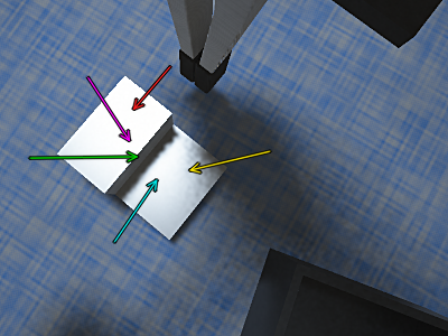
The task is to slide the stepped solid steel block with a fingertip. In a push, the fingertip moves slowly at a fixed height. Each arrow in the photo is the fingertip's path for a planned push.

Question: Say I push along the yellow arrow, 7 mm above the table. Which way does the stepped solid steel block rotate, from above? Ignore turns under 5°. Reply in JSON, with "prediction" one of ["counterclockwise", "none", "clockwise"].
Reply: {"prediction": "clockwise"}
